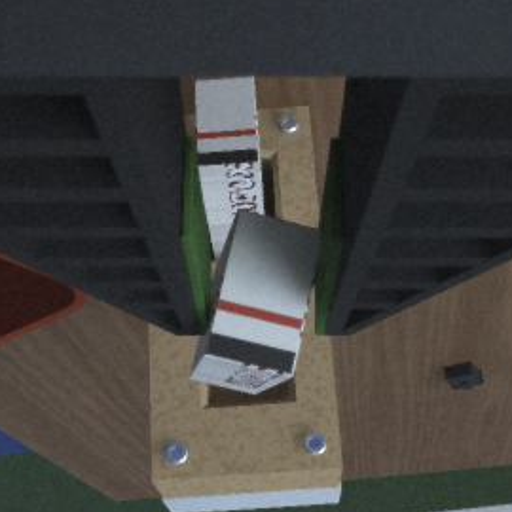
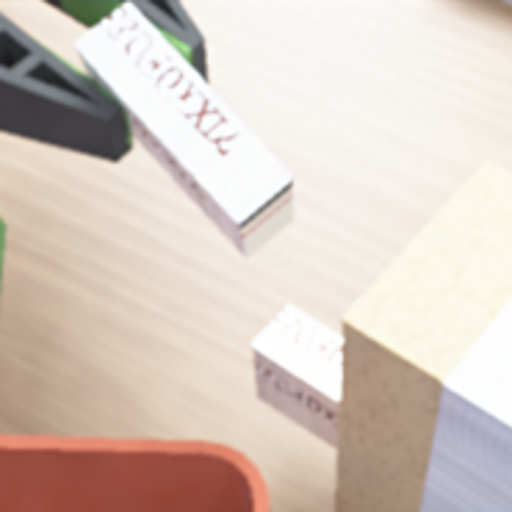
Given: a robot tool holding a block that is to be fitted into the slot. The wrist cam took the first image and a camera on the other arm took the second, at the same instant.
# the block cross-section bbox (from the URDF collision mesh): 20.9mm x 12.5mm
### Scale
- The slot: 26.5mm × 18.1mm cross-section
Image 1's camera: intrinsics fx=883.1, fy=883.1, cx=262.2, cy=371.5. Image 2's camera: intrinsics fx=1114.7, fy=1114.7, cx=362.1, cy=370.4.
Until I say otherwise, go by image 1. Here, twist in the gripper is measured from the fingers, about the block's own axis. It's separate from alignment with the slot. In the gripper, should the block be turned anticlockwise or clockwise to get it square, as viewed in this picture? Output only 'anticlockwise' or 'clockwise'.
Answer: anticlockwise

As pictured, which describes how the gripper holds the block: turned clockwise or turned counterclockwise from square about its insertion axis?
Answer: It's held turned clockwise from square.

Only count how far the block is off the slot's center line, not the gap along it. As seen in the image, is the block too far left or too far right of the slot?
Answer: Too far left

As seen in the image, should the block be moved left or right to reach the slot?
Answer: Right

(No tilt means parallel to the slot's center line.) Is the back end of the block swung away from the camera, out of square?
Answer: No

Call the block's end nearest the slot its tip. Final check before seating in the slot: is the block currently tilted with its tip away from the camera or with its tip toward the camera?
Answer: It is tilted with its tip 17° away from the camera.

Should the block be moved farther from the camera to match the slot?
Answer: Yes

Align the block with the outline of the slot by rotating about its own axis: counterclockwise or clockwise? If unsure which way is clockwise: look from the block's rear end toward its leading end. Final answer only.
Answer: counterclockwise

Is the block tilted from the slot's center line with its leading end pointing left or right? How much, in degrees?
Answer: left, 7 degrees

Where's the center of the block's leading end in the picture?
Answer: [234, 332]

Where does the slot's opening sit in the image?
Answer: [245, 342]

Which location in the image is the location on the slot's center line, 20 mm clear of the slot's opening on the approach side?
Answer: [239, 306]

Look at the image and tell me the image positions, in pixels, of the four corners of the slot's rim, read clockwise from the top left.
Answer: [202, 291], [281, 286], [289, 396], [207, 402]

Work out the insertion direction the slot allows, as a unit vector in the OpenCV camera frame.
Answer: [0.04, 0.34, 0.94]

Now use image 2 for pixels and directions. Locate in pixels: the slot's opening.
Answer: [408, 337]

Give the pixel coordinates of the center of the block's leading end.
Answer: [269, 221]

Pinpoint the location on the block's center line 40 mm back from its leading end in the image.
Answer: [127, 67]

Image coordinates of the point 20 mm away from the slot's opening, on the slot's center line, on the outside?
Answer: [321, 283]

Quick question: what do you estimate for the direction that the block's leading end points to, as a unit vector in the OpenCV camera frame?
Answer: [0.67, 0.73, -0.12]

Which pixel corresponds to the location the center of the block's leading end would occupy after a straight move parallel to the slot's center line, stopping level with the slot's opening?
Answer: [410, 306]

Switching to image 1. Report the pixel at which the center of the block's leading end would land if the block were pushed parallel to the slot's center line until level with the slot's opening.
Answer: [244, 386]
